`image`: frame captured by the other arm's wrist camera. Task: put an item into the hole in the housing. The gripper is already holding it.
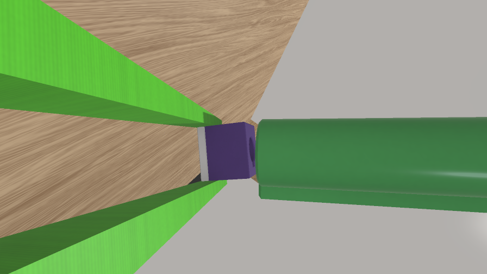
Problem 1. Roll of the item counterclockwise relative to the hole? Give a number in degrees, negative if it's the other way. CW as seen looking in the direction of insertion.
0

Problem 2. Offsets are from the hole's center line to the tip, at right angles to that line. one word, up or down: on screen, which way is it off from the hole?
down

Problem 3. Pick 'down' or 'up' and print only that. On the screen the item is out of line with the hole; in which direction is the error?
down

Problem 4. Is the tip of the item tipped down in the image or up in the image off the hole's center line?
Up

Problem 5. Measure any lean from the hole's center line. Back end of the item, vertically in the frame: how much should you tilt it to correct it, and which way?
6°, up

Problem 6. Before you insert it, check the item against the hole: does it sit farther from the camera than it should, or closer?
Closer

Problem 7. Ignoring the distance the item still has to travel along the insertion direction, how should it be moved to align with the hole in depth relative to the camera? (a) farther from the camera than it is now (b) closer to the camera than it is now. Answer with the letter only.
a

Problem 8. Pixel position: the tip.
[260, 152]

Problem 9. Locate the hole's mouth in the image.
[252, 149]

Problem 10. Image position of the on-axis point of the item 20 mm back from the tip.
[385, 155]

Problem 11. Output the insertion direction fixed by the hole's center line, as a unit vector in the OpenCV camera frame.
[-0.97, 0.10, 0.24]

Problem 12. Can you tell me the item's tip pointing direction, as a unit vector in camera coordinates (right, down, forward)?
[-0.98, -0.01, 0.21]

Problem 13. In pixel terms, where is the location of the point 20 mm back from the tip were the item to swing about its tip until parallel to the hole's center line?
[386, 141]

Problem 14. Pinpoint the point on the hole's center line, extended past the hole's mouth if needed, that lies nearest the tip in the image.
[286, 146]

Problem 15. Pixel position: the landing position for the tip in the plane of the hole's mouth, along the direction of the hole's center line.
[174, 159]
